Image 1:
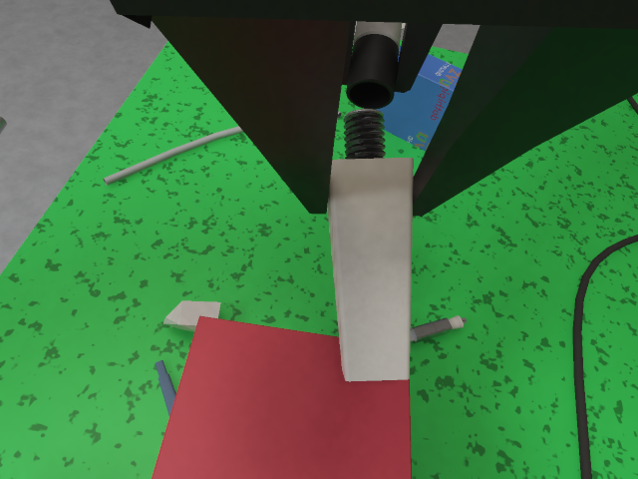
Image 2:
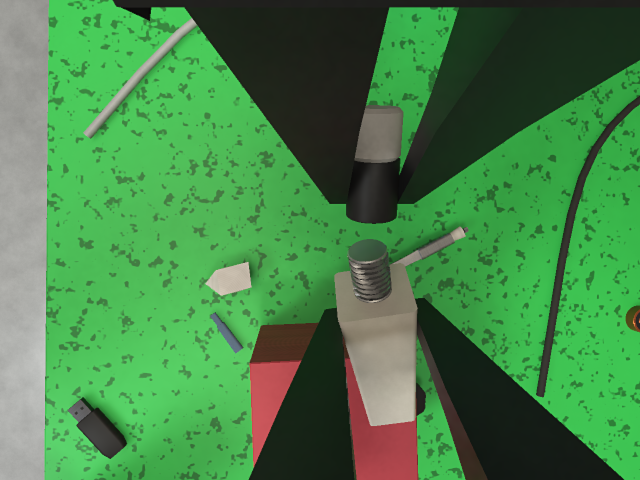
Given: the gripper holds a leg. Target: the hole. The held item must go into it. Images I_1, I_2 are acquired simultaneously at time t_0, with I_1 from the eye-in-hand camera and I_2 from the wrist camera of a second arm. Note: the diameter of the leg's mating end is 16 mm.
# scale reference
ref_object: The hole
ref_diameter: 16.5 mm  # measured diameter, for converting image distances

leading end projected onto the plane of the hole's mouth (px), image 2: [368, 219]
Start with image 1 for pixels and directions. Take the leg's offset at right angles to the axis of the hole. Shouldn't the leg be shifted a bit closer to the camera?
No
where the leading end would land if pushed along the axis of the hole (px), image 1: [367, 88]
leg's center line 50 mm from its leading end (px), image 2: [380, 339]
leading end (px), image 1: [363, 115]
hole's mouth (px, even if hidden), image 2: [371, 215]
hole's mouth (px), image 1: [369, 95]
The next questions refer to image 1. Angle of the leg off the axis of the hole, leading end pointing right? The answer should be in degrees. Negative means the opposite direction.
-10
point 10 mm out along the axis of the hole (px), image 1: [366, 116]
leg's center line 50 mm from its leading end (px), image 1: [368, 245]
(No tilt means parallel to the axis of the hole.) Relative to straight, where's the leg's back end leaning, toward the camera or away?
It's leaning away from the camera.
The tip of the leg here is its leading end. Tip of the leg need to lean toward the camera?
No
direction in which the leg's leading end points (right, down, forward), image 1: [-0.03, -1.00, 0.08]
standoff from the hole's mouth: 12.4 mm
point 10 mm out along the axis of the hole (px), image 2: [370, 240]
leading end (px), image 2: [367, 250]
